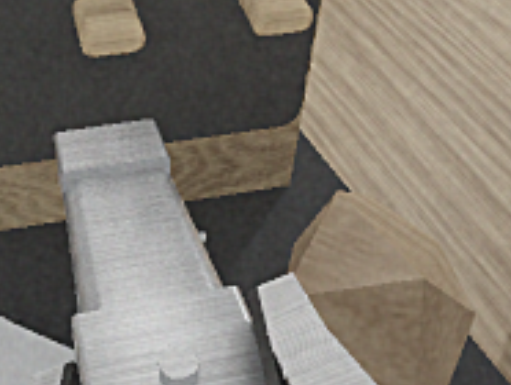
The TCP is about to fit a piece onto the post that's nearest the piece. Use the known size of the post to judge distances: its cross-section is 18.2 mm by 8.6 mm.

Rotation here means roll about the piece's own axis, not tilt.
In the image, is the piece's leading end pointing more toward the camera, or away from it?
away

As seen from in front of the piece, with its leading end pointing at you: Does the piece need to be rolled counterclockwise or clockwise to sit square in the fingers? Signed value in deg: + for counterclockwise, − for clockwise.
-20.5

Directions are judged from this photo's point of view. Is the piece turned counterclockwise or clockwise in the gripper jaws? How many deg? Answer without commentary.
20.5 degrees clockwise

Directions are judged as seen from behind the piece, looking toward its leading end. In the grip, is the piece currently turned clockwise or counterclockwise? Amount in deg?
20.5 degrees clockwise
